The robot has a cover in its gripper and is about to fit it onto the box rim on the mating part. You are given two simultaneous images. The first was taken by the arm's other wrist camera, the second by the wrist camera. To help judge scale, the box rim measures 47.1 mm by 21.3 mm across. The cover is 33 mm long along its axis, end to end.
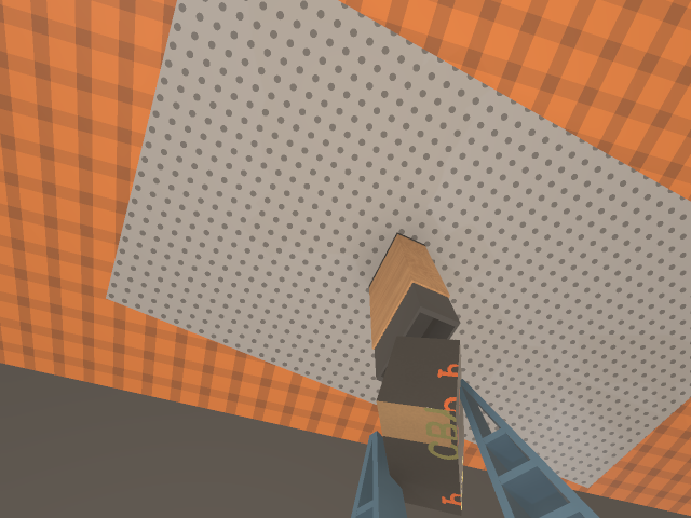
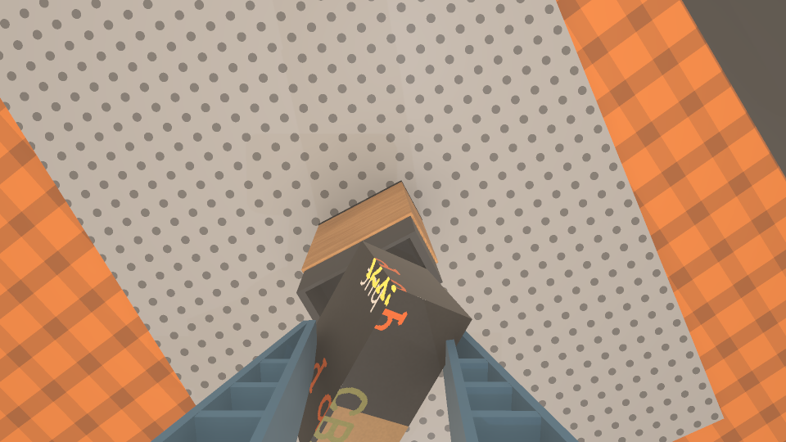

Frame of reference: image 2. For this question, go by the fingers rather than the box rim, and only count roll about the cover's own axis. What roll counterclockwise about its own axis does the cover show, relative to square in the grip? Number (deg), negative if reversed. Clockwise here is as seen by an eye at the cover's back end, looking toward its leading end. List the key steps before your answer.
Across its leading end, its midline runs from [318, 391] to [395, 254]
Square in the fingers, that would run from [358, 392] to [353, 249]
So it's rolled about 31° clockwise
Answer: -31
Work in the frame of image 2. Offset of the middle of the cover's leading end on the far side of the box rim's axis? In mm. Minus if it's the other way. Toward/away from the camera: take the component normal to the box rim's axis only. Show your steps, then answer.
Image 2: leading end at [356, 324], box rim at [369, 287]
Image 1: leading end at [431, 386], box rim at [416, 352]
Let g be the gap along the axis, d the offset away from image 2's camera, and s the offset to the right in image 2
s ≈ -4.0 mm
In image 2 it looks 11.2 mm out along the axis: 0.33 g + 0.94 d + 0.03 s = 11.2
In image 1 it looks 14.2 mm out along the axis: 0.62 g - 0.73 d + 0.27 s = 14.2
Solving: g = 27.5 mm, d = 2.4 mm
Answer: 2.4
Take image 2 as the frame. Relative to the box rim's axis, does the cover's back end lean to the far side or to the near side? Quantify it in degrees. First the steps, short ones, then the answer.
Leading end at [356, 324]
30 mm back along its center line: [384, 379]
If it were straight, that would be at [353, 370]
The difference has a component of 11.0 px to the far side
At about 3.56 px/mm, that's 11.0 / 3.56 = 3.1 mm
Its back end leans asin(3.1 / 30) = 6° that way, so its leading end points to the near side
Answer: 6° to the far side
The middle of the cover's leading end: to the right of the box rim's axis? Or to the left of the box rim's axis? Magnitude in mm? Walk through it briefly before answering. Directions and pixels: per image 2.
Leading end at [356, 324], box rim at [369, 287]
Gap along the axis ≈ 27.4 mm
Pushed straight on, it lands at [358, 293]
Its miss has a component of 11.2 px left
Scale that way ≈ 2.84 px/mm
Offset = 11.2 / 2.84 = 3.9 mm
Answer: 3.9 mm left
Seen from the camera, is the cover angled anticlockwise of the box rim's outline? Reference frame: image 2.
Yes
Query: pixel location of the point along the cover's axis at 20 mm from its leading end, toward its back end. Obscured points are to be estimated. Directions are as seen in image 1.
[425, 427]
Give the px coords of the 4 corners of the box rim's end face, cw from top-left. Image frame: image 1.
[420, 306], [460, 323], [413, 393], [376, 379]
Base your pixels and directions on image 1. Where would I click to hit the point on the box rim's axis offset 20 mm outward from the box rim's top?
[423, 381]
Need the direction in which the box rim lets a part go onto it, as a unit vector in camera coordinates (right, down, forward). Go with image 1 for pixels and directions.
[0.02, -0.37, 0.93]
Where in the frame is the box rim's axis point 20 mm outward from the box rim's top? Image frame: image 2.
[369, 308]
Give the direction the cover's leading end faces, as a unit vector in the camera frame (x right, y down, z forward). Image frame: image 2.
[-0.31, -0.32, 0.90]
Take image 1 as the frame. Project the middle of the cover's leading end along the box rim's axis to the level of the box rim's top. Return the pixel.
[421, 345]
